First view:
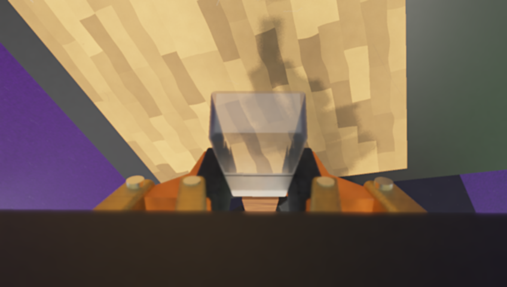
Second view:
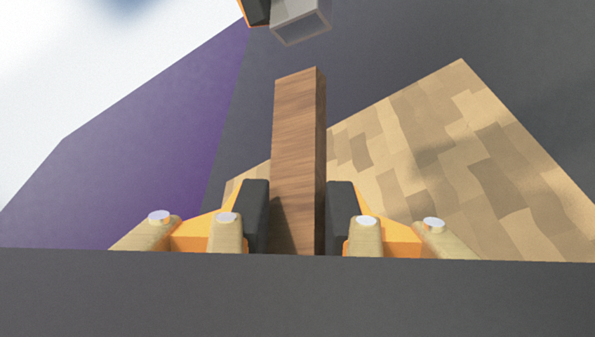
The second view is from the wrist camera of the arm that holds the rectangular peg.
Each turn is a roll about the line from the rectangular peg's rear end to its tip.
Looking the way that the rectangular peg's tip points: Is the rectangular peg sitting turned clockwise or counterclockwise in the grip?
Counterclockwise
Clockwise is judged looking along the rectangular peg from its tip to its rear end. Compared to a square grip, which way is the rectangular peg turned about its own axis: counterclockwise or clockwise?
Clockwise
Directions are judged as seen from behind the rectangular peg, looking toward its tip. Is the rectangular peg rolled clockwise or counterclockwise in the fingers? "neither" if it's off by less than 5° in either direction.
Counterclockwise
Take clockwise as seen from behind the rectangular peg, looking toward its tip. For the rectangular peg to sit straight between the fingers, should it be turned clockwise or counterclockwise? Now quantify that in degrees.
Clockwise, 31.9°
